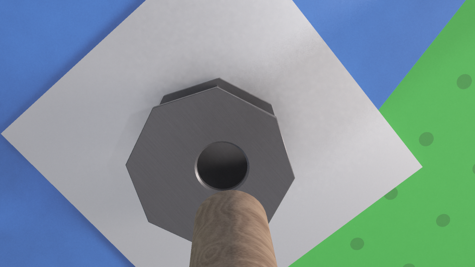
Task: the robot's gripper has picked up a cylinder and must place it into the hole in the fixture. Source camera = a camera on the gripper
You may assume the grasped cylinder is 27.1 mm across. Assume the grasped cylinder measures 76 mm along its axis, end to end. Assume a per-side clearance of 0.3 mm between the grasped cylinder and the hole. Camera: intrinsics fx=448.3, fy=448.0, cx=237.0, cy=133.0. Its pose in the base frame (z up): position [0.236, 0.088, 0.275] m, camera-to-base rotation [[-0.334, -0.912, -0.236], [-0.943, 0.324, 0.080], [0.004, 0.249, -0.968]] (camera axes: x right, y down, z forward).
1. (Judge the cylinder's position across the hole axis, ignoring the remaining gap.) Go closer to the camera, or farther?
Farther.
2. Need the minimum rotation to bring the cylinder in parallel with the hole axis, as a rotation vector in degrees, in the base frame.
[-1, 3, 0]
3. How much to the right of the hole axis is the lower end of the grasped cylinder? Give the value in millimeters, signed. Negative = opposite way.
5.3
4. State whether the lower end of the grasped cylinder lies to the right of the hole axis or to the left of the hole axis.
right
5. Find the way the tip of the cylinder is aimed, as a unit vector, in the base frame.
[0.06, 0.02, -1.00]
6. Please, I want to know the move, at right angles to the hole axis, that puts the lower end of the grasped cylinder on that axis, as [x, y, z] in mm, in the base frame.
[-2.5, 6.9, 0.0]
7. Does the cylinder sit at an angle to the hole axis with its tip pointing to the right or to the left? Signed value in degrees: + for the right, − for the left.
-2
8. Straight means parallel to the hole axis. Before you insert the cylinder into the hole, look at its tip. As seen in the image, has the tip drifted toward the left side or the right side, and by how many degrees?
The left side, 2 degrees
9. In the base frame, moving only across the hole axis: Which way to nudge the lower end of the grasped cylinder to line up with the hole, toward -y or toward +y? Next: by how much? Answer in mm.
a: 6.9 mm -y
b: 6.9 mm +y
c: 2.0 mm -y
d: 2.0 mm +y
b
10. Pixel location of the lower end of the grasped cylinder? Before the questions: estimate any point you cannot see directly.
(230, 223)
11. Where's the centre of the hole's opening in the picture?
(222, 167)
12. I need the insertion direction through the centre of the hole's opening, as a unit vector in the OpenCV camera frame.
[0.00, -0.25, 0.97]
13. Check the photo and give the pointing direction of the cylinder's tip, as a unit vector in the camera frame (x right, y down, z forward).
[-0.04, -0.30, 0.95]
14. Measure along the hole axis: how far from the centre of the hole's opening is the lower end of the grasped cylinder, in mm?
77.9 mm
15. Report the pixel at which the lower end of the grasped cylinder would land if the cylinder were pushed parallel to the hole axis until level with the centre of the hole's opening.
(232, 159)
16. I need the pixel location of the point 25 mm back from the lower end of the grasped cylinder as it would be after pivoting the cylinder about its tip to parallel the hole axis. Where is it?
(230, 258)
